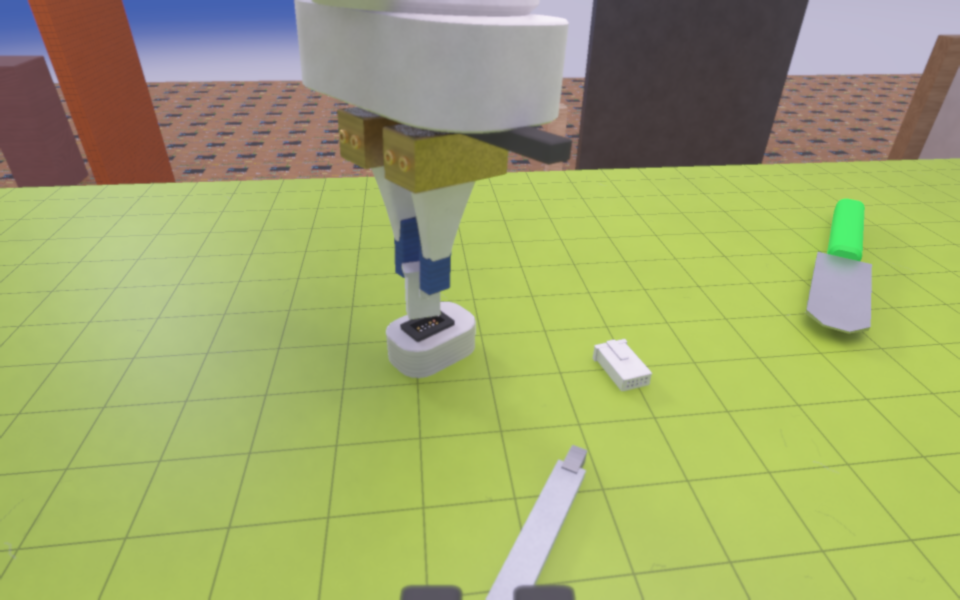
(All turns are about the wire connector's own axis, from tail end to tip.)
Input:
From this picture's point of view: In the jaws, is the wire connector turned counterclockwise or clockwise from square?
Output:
Clockwise
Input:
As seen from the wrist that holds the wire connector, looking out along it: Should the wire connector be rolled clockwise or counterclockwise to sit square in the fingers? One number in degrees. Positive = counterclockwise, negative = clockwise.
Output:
24
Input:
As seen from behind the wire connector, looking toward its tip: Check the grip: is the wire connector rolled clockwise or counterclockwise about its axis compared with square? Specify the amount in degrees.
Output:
24 deg clockwise
